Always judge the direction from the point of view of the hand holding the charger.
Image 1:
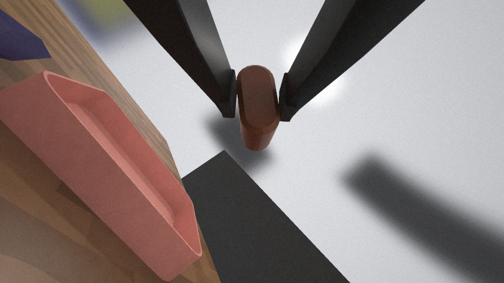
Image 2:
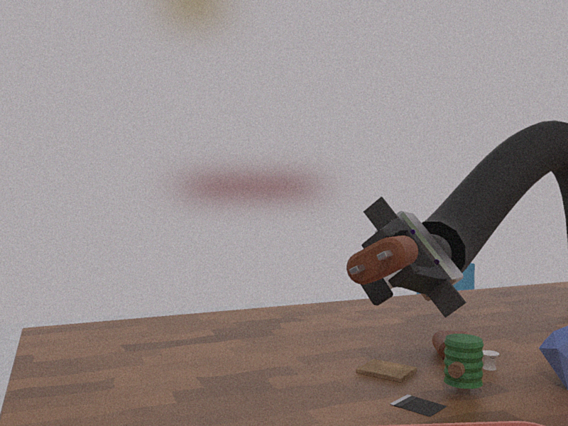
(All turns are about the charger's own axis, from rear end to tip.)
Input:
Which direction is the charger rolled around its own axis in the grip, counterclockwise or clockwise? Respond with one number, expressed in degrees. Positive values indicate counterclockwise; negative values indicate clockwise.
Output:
11
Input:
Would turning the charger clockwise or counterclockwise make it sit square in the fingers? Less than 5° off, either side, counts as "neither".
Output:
Clockwise
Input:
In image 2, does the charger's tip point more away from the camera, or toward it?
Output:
Toward
